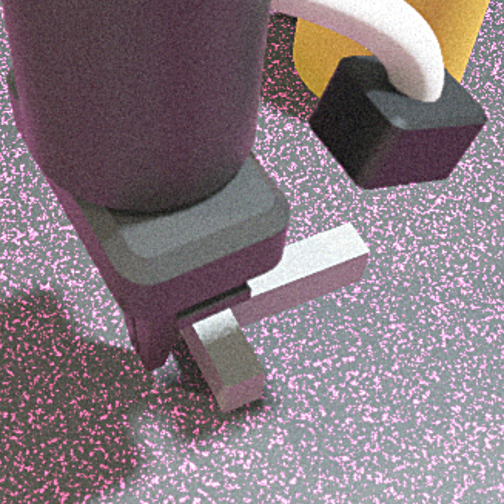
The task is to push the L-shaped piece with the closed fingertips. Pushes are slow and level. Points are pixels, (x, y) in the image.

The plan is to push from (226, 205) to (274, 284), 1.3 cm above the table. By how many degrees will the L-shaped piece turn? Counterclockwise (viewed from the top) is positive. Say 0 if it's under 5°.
-17
